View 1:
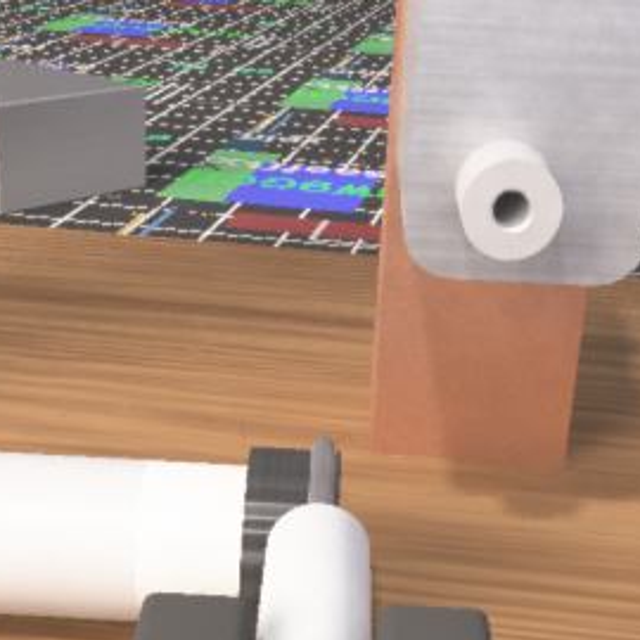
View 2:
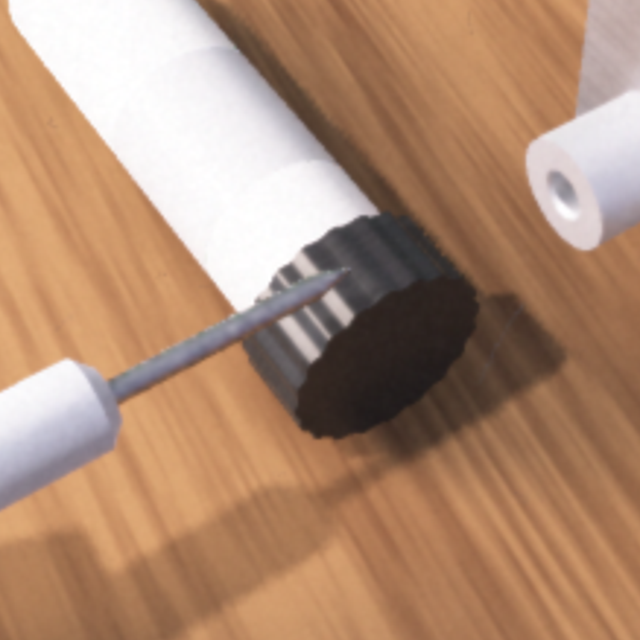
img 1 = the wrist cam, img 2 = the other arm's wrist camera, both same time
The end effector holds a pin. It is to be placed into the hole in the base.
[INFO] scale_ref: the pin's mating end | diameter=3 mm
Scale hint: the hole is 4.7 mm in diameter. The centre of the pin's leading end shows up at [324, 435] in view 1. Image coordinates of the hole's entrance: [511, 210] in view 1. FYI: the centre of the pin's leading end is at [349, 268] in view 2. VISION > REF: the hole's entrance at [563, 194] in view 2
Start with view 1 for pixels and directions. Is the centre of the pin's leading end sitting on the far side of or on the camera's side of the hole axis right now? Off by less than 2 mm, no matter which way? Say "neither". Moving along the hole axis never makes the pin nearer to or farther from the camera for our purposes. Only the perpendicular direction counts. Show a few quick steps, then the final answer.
View 1: tip at [324, 435], hole at [511, 210]
View 2: tip at [349, 268], hole at [563, 194]
Let g be the gap along the axis, d the offset away from view 1's camera, and s the offset to the right in view 1
s ≈ -26.2 mm
In view 1 it looks 17.0 mm out along the axis: 0.25 g + 0.93 d + 0.27 s = 17.0
In view 2 it looks 25.8 mm out along the axis: 0.9 g + 0.32 d - 0.3 s = 25.8
Solving: g = 11.9 mm, d = 22.7 mm
So: Far side
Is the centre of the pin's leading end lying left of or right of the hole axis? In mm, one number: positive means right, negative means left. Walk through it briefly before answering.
Tip at [324, 435], hole at [511, 210]
Gap along the axis ≈ 11.9 mm
Pushed straight in, it lands at [326, 402]
Its miss has a component of 203.0 px left
Scale that way ≈ 7.75 px/mm
Offset = 203.0 / 7.75 = 26.2 mm
So: -26.2
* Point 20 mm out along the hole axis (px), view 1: [527, 252]
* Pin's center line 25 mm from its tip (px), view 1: [320, 518]
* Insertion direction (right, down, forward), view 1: [0.04, -0.45, 0.89]
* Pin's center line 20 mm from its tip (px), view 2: [196, 348]
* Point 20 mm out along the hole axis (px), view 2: [400, 280]
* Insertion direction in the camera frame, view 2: [0.79, -0.40, 0.48]
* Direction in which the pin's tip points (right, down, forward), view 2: [0.78, -0.40, 0.48]
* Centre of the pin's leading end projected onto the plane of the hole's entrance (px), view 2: [434, 225]
